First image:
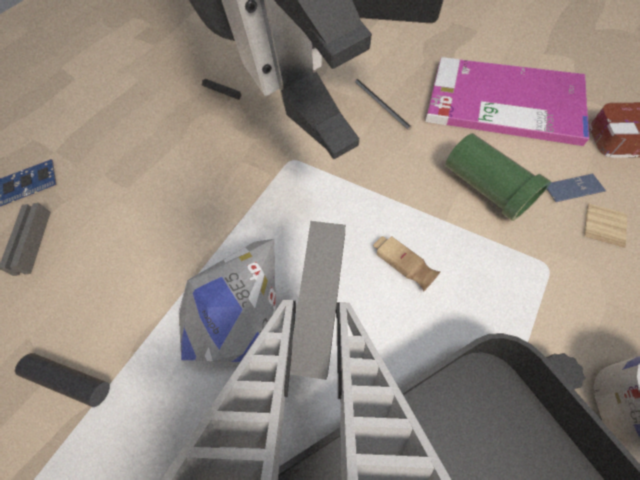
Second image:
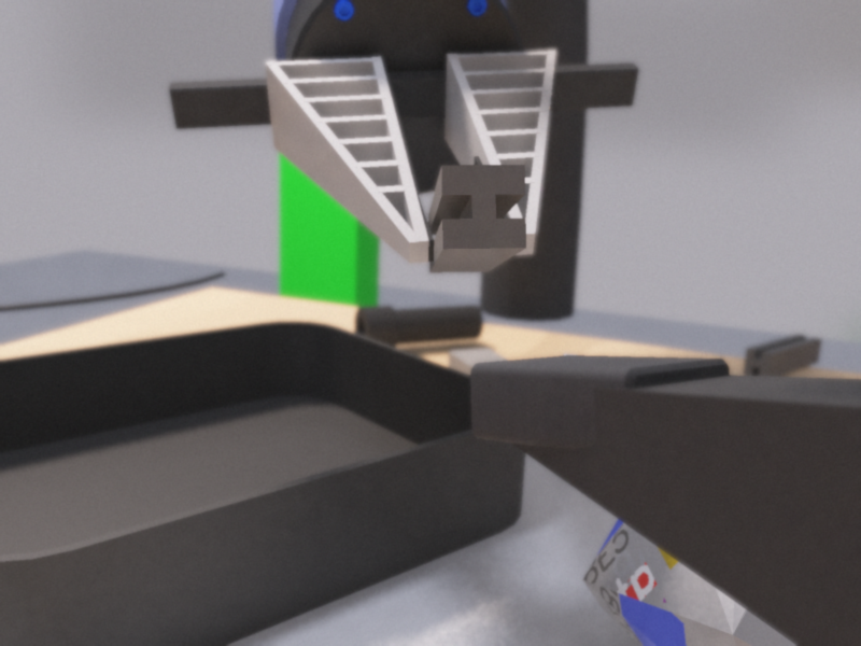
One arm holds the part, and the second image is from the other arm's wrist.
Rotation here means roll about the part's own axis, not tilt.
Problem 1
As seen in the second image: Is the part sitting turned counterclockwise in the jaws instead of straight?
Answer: no
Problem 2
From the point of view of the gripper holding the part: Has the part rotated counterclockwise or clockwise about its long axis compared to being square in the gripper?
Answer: counterclockwise
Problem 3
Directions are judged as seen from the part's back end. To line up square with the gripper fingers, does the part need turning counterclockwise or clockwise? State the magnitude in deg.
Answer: clockwise, 4.1 degrees
